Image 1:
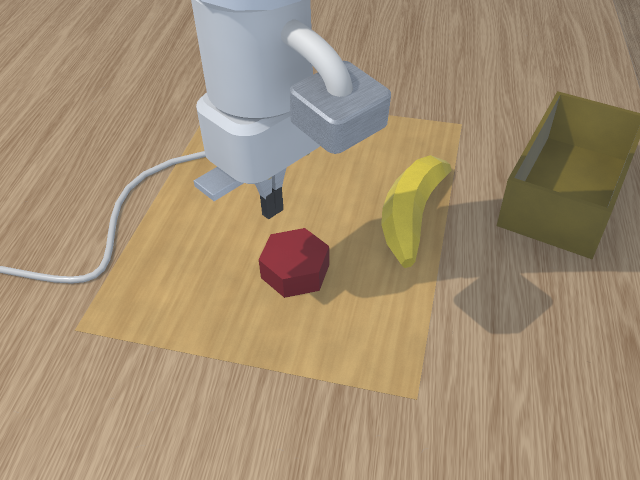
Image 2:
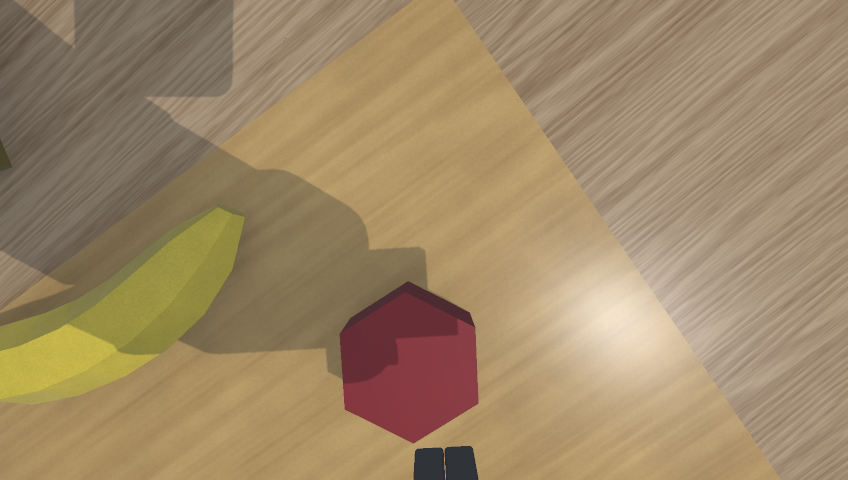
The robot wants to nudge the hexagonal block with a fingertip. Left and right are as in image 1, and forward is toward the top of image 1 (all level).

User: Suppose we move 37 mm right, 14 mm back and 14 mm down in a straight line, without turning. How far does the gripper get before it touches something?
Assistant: All the way
